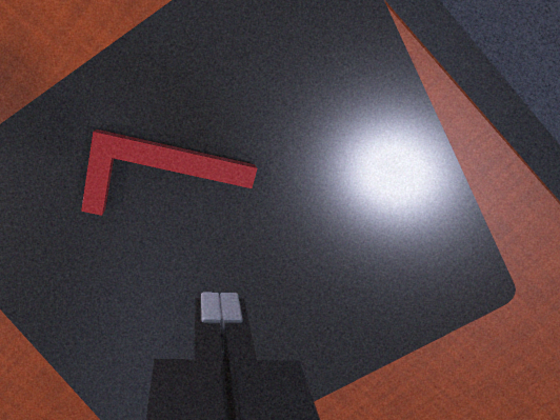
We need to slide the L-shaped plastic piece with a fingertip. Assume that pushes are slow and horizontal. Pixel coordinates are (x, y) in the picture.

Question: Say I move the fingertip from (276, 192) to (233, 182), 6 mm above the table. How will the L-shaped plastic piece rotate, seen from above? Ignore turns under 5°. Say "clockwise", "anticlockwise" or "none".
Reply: none
